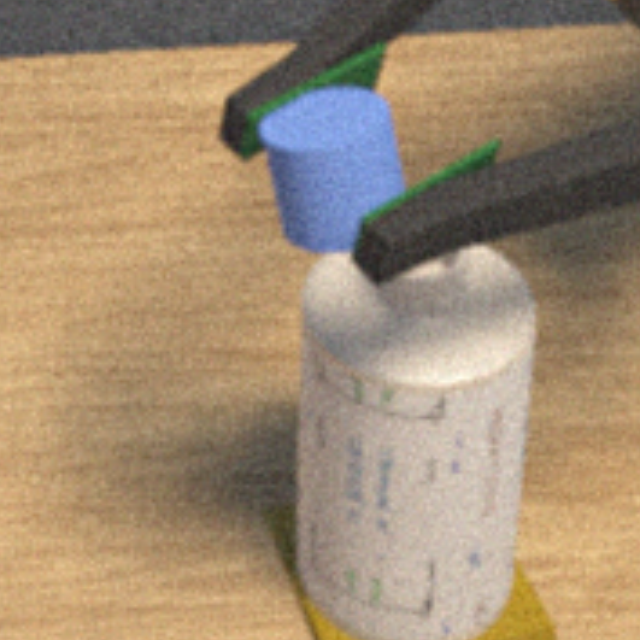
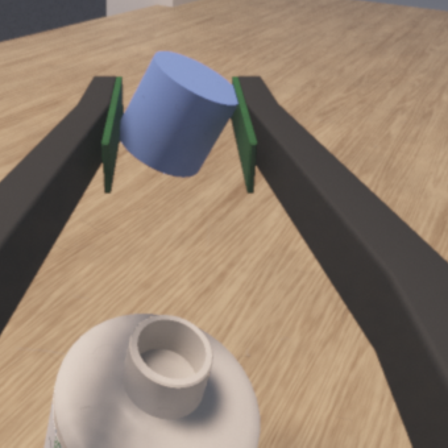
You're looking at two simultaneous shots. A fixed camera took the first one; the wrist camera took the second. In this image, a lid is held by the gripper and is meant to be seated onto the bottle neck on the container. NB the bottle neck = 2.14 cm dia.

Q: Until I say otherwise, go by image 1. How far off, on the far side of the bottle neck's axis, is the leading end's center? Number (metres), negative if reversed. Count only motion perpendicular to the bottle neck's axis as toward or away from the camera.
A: -0.0333
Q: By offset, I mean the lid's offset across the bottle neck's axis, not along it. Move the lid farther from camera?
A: Yes
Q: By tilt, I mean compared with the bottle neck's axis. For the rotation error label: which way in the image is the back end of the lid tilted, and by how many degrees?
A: Left, 11.7°
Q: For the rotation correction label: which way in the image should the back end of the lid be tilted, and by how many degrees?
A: Right, 11.7°
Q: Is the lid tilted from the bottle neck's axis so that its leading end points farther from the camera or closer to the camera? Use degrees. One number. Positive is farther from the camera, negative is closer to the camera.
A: -9.8
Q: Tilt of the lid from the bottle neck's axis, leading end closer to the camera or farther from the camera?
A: Closer
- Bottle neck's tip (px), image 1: (420, 249)
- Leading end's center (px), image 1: (345, 221)
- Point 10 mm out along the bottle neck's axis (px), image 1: (422, 215)
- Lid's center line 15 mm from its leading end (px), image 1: (332, 158)
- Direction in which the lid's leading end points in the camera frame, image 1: [0.23, 0.91, 0.35]
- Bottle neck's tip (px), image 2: (171, 347)
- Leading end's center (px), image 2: (158, 147)
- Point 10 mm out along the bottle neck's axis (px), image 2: (180, 317)
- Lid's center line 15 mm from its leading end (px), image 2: (182, 104)
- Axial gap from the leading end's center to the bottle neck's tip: 0.0351 m
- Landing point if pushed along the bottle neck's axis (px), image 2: (136, 246)
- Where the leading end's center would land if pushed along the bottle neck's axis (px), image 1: (341, 344)
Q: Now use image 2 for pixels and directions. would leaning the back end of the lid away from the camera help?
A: no
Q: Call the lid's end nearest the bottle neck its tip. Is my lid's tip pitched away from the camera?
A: No.
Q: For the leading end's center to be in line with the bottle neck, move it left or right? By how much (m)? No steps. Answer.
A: 0.0159 m right
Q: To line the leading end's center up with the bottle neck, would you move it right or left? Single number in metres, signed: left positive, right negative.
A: -0.0159
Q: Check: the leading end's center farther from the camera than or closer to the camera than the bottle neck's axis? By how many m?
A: 0.0336 m farther
